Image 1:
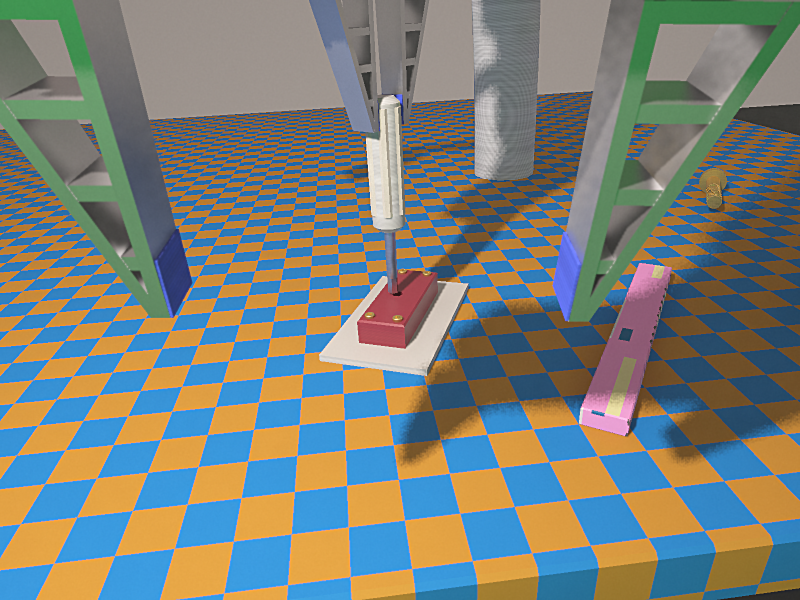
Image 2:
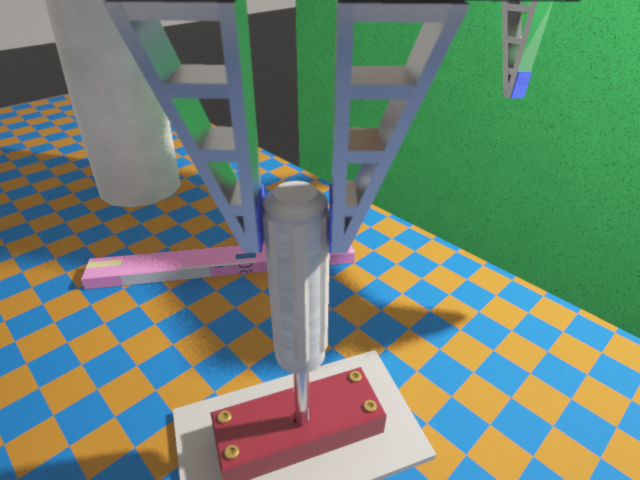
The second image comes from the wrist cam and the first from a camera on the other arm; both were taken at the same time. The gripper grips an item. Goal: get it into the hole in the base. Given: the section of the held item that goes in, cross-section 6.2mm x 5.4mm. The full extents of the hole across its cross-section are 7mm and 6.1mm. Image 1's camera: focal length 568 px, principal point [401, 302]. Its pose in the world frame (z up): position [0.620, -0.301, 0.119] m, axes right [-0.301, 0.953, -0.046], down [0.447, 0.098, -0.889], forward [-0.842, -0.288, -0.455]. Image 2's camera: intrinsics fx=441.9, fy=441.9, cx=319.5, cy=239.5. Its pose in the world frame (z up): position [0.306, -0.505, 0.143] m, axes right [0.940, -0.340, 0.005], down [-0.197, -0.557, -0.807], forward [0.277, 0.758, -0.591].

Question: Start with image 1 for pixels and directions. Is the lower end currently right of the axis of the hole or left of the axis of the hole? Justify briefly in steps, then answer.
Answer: Lower end at [393, 292], hole at [397, 293]
Gap along the axis ≈ 1.4 mm
Pushed straight in, it lands at [393, 294]
Its miss has a component of 4.1 px left
Scale that way ≈ 1.69 px/mm
Offset = 4.1 / 1.69 = 2.4 mm
Answer: Left
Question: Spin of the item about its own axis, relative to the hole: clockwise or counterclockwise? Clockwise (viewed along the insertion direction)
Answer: Clockwise
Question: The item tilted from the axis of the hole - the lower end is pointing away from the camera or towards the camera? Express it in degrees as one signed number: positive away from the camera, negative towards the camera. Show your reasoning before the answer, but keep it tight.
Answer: If it were straight, the item would be seen about 64° from end-on
It's seen about 64° from end-on
Its upper end leans 64 - 64 = 0°
Answer: 0
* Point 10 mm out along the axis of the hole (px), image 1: [396, 278]
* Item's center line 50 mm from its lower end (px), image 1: [388, 210]
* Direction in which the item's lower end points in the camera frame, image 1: [0.05, 0.89, 0.46]
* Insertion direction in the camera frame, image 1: [0.05, 0.89, 0.46]
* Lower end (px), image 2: [302, 418]
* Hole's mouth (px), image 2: [298, 416]
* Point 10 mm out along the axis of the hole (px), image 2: [298, 402]
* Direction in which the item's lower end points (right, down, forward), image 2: [-0.01, 0.81, 0.59]
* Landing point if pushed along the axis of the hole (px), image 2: [302, 420]
